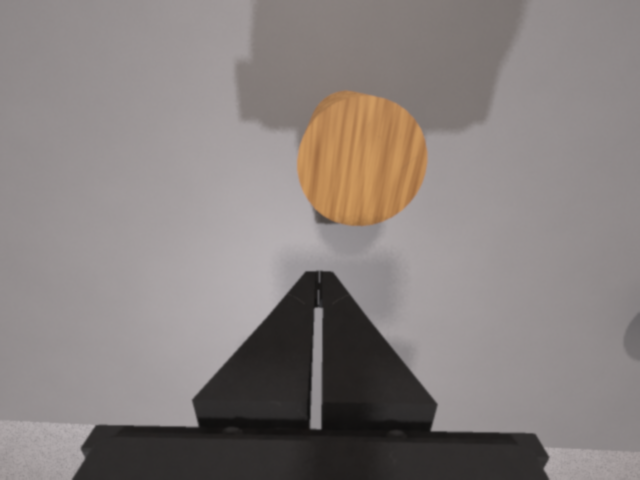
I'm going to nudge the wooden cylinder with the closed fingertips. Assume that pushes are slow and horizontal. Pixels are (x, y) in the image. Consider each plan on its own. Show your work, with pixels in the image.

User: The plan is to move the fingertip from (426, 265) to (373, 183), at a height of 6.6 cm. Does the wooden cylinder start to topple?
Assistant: Center of mass: (351, 143)
The push is 6.6 cm up, and the edge of the base is 1.6 cm past the center of mass.
Tipping takes table friction over about 0.2, and most tables have more.
Answer: Yes

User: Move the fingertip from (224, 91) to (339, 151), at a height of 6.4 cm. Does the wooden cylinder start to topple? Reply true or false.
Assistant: Center of mass: (351, 143)
The push is 6.4 cm up, and the edge of the base is 1.6 cm past the center of mass.
Tipping takes table friction over about 0.2, and most tables have more.
Answer: true
